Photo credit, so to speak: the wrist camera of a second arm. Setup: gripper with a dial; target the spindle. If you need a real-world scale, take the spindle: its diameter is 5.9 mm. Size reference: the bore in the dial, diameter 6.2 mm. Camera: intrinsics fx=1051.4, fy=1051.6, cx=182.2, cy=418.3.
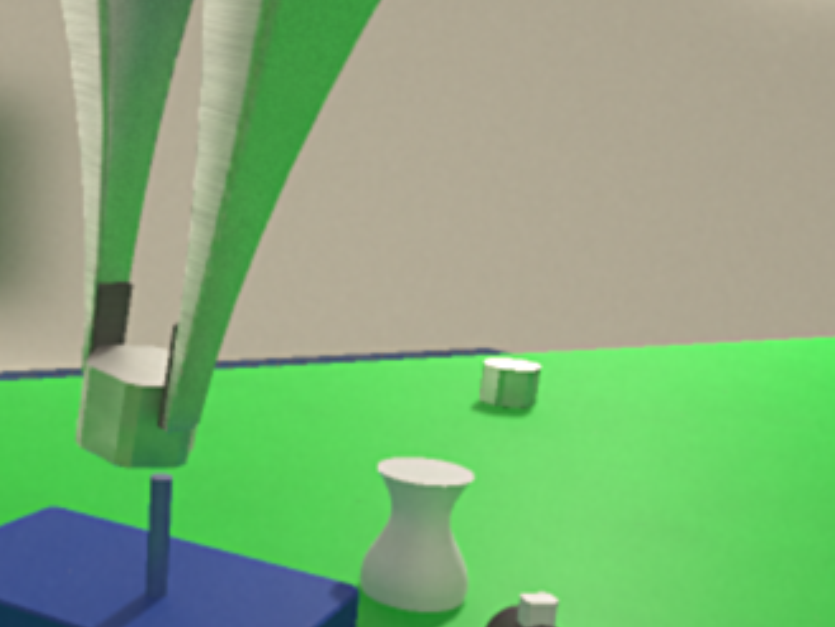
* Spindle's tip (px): [161, 476]
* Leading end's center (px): [135, 444]
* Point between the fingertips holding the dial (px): [137, 401]
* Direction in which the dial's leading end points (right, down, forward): [-0.16, 0.92, 0.36]
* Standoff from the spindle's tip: 8.0 mm
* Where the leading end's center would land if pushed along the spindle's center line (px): [134, 474]
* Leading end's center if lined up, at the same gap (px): [163, 447]
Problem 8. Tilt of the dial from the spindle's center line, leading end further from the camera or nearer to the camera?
Further
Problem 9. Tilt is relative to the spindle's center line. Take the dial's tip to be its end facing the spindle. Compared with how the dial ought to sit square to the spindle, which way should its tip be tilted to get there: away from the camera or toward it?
Toward it
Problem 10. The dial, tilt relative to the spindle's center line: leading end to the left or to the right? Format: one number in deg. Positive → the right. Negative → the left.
-6
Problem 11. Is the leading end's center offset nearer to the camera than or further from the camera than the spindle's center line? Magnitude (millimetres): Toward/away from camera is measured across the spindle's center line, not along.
Hard to tell from this view: probably between 6.0 mm nearer and 4.0 mm further. I'd look again from closer, or from another side.
